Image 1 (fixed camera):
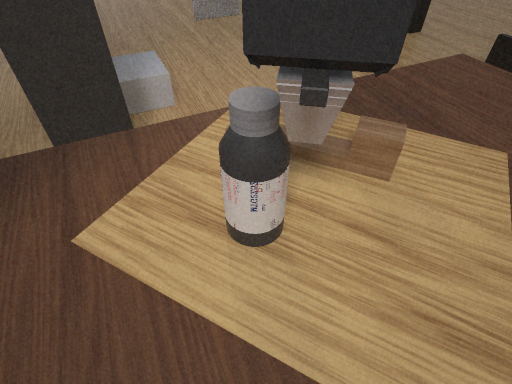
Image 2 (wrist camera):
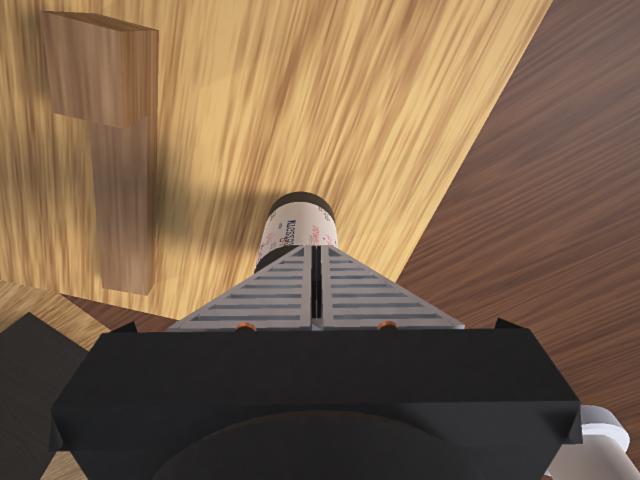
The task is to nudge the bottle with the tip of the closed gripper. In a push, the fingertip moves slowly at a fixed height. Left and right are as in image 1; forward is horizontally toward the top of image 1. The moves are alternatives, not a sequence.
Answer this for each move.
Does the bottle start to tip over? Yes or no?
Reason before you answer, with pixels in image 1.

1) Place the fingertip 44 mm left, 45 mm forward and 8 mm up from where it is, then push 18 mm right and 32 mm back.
Center of mass: [254, 179]
Path: [227, 84] to [257, 110]
The push is 96 mm up, and the edge of the base is 22 mm past the center of mass.
Tipping takes table friction over about 0.2, and most tables have more.
Answer: Yes

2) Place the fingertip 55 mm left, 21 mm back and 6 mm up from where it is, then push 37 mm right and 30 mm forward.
Center of mass: [254, 179]
Path: [195, 149] to [271, 116]
The push is 95 mm up, and the edge of the base is 22 mm past the center of mass.
Tipping takes table friction over about 0.2, and most tables have more.
Answer: Yes
